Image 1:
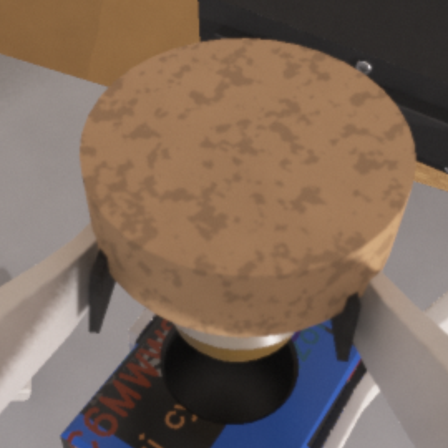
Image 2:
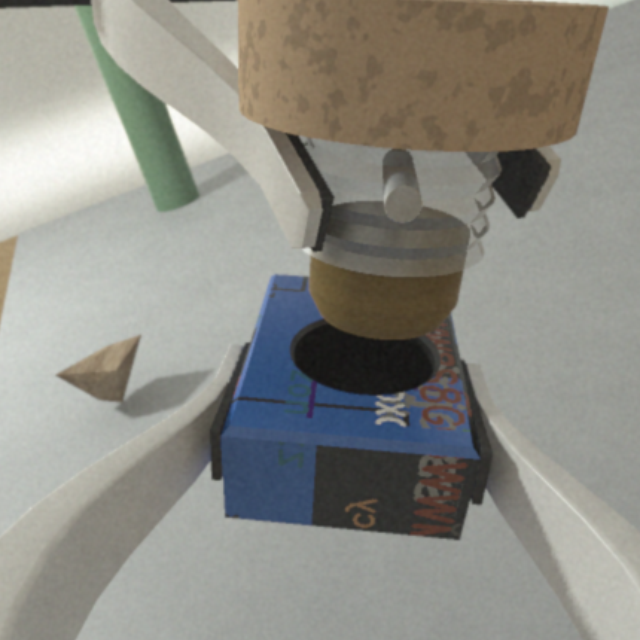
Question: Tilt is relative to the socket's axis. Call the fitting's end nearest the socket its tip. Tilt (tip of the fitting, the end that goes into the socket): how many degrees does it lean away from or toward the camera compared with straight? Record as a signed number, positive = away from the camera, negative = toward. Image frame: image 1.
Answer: 2°
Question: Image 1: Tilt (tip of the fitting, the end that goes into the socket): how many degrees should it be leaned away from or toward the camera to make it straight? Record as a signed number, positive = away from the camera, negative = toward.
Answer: -2°
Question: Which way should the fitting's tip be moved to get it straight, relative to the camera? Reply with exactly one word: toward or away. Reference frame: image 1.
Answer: toward
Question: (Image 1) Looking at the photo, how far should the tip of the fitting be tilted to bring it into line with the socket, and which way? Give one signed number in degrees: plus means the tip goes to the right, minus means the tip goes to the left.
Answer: -2°
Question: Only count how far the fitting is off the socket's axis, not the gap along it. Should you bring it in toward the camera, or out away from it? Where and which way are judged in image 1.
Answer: In toward the camera
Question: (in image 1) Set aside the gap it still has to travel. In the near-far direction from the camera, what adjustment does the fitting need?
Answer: Move it nearer the camera.
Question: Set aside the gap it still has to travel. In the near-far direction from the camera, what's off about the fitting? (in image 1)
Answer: It's too far from the camera.
